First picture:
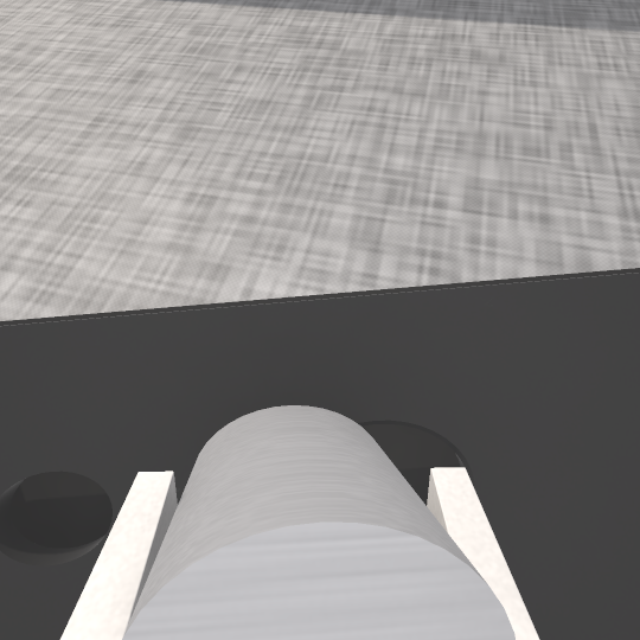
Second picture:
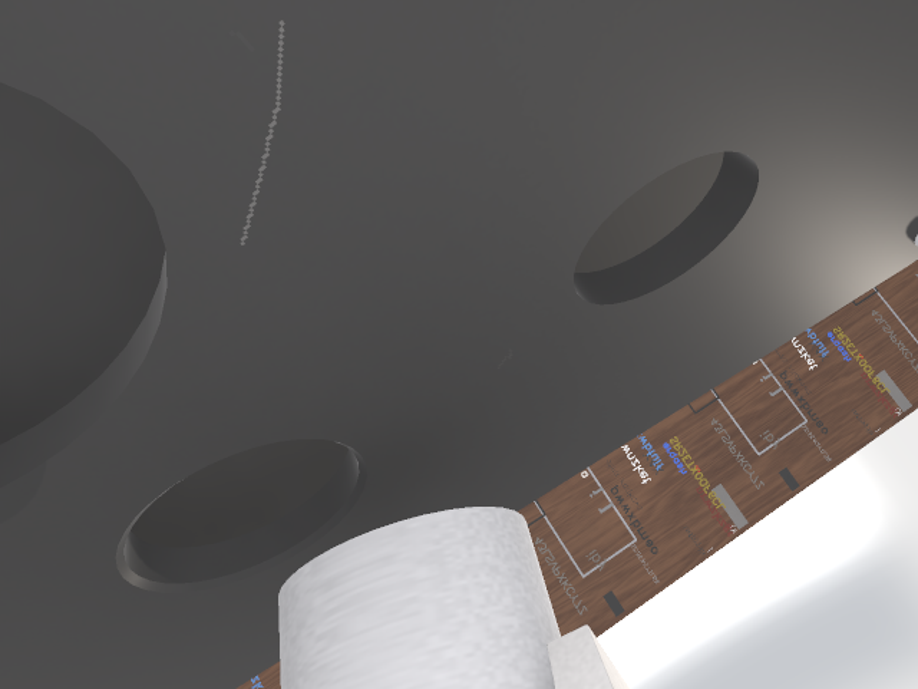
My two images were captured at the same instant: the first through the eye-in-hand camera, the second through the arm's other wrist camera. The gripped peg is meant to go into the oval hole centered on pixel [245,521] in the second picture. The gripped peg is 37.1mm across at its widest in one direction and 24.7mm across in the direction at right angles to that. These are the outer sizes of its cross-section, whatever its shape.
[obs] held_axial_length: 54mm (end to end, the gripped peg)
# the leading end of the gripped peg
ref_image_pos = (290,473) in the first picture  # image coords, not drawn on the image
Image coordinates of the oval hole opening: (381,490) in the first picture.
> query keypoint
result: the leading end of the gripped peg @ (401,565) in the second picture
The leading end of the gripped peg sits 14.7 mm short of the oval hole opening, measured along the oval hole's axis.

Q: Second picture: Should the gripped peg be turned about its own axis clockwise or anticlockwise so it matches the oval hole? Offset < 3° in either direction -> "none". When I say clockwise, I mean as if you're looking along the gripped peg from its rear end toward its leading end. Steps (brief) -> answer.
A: Across its leading end, its midline runs from (292,611) to (520,515)
Matched to the oval hole, that would run from (299,613) to (516,512)
So it's rolled about 4° clockwise
Answer: anticlockwise

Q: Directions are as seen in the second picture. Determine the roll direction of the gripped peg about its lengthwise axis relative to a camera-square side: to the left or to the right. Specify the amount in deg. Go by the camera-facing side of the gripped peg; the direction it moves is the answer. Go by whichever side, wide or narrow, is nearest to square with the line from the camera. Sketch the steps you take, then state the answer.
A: Across its leading end, its midline runs from (292,611) to (520,515)
Square to the camera, that would run from (267,593) to (528,539)
So it's rolled about 26° to the left
Answer: left, 26°

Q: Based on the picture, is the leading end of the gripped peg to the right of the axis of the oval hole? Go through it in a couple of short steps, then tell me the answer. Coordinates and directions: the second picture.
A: Leading end at (401,565), oval hole at (245,521)
Gap along the axis ≈ 14.7 mm
Pushed straight in, it lands at (377,479)
Its miss has a component of 137.8 px to the right
Scale that way ≈ 6.86 px/mm
Offset = 137.8 / 6.86 = 20.1 mm
Answer: yes

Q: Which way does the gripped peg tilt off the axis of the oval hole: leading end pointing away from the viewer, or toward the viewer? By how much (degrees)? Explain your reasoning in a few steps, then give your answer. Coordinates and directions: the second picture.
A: Leading end at (401,565)
10 mm back along its center line: (413,640)
If it were straight, that would be at (422,635)
The difference has a component of 2.5 px away from the viewer
At about 3.21 px/mm, that's 2.5 / 3.21 = 0.8 mm
Its rear end leans asin(0.8 / 10) = 5° that way, so its leading end points toward the viewer
Answer: toward, 5°

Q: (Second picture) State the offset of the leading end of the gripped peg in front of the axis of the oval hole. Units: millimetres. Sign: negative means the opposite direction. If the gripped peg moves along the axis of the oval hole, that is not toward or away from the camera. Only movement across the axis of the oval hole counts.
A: 2.3

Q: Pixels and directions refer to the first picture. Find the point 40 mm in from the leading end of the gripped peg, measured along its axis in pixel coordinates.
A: (308,590)

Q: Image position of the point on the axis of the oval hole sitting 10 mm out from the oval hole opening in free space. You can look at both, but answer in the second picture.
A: (251,583)

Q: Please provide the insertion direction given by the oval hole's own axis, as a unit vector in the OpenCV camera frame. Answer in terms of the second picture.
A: [-0.32, -0.66, 0.68]

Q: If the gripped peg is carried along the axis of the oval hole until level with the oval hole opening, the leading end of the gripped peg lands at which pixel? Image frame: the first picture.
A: (296,450)

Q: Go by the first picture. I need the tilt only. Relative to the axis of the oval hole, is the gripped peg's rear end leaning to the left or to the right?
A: right

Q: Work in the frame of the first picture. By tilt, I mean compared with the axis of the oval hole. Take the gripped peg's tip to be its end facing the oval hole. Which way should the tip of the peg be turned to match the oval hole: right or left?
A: Right
